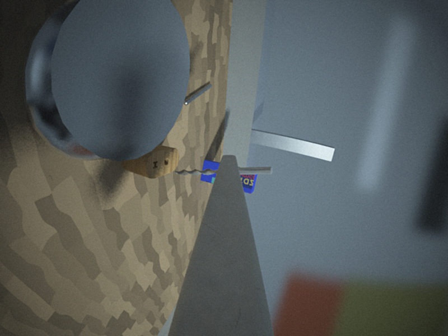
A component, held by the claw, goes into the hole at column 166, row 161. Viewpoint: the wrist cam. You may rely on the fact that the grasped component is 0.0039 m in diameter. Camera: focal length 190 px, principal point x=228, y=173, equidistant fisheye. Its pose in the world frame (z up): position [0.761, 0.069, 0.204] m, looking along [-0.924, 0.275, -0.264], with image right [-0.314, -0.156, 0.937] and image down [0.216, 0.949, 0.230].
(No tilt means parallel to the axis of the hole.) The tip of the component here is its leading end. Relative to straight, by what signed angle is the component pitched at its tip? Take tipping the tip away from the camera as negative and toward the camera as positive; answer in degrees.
-13°

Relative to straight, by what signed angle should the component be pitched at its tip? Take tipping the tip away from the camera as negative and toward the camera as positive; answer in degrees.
+13°

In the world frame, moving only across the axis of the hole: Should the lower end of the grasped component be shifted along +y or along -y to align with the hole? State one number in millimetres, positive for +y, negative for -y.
-5

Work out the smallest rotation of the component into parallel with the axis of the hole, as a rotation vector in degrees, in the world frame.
[-16, -8, 0]

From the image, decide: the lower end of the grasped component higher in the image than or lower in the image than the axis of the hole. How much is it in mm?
6 mm lower

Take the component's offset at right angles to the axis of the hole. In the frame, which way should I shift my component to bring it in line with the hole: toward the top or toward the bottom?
top

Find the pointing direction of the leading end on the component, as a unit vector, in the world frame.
[-0.14, 0.28, -0.95]

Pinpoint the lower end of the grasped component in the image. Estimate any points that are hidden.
x=176, y=172

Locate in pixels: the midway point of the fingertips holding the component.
x=229, y=165

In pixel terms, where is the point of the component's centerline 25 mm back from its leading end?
x=206, y=171

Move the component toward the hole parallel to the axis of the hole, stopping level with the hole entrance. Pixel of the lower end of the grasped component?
x=163, y=168

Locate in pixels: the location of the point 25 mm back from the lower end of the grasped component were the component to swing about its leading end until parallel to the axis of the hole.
x=209, y=181
